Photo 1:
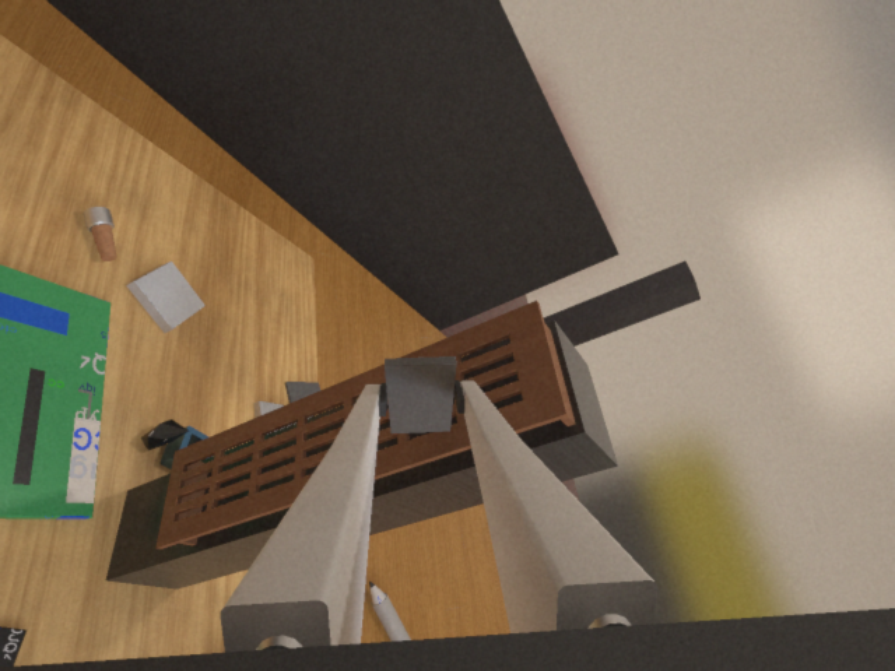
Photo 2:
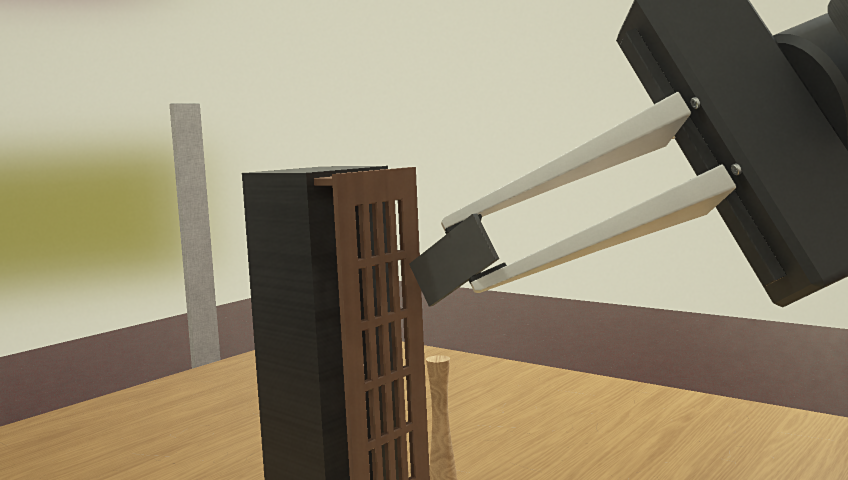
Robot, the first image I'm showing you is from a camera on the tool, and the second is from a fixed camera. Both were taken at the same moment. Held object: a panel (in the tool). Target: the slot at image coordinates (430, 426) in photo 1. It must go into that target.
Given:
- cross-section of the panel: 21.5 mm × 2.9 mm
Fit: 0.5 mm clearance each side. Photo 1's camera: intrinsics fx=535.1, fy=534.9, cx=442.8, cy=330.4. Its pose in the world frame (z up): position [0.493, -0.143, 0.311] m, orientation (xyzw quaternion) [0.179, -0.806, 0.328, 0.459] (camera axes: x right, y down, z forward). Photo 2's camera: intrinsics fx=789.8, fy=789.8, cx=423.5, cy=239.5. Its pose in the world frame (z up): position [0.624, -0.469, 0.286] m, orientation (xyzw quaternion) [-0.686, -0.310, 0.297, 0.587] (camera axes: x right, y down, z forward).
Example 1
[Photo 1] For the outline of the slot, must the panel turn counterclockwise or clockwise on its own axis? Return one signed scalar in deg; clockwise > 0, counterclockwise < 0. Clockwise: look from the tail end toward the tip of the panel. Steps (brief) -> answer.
Across its tip, its midline runs from [391, 430] to [449, 427]
Matched to the slot, that would run from [391, 431] to [449, 427]
So it's rolled about 2° clockwise
So: -2

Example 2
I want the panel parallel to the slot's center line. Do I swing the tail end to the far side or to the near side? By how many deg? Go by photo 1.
far side, 24°

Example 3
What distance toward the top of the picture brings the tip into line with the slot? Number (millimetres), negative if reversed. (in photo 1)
2.6

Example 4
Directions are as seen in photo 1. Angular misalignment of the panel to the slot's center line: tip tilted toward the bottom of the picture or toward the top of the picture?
down

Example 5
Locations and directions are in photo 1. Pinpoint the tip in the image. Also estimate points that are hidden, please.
[420, 429]

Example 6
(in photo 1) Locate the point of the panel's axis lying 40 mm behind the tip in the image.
[420, 369]

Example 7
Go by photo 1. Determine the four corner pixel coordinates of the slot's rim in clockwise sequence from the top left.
[405, 430], [455, 413], [456, 422], [406, 440]

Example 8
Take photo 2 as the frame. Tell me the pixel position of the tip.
[420, 284]

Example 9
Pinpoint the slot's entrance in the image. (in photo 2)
[402, 284]

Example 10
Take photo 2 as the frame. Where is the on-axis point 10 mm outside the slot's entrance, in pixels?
[419, 286]

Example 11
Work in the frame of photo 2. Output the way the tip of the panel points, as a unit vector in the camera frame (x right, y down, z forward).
[-0.60, 0.48, 0.64]

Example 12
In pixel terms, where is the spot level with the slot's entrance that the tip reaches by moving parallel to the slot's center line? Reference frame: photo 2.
[408, 283]

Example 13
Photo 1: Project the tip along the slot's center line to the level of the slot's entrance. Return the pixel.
[431, 435]
